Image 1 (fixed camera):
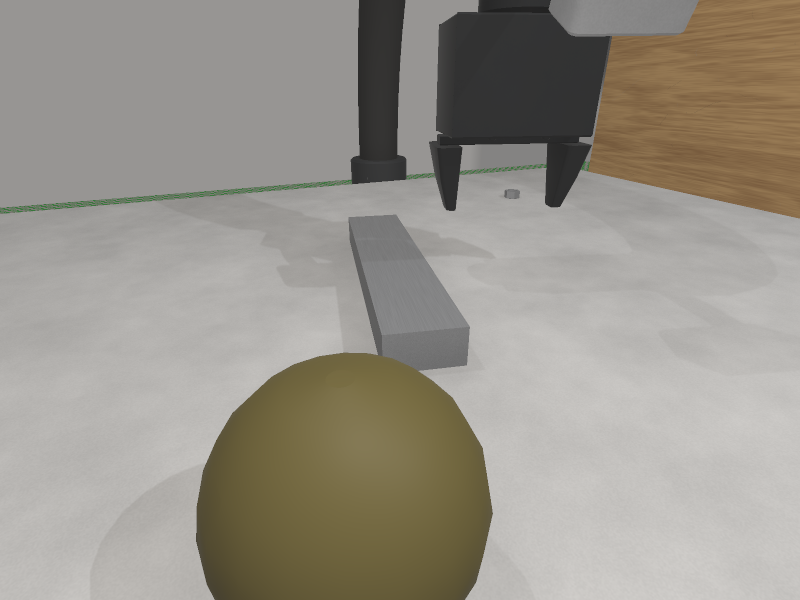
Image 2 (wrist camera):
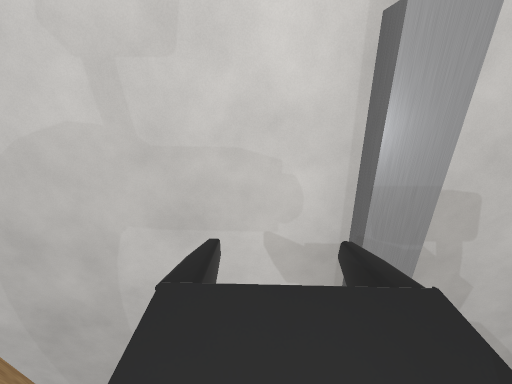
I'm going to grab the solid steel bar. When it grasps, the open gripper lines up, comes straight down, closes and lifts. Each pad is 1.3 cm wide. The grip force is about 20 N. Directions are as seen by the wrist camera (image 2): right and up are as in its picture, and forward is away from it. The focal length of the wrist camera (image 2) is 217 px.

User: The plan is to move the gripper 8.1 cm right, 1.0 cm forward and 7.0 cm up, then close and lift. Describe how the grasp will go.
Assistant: It swings in the fingers, since they grip too far from its center of mass.
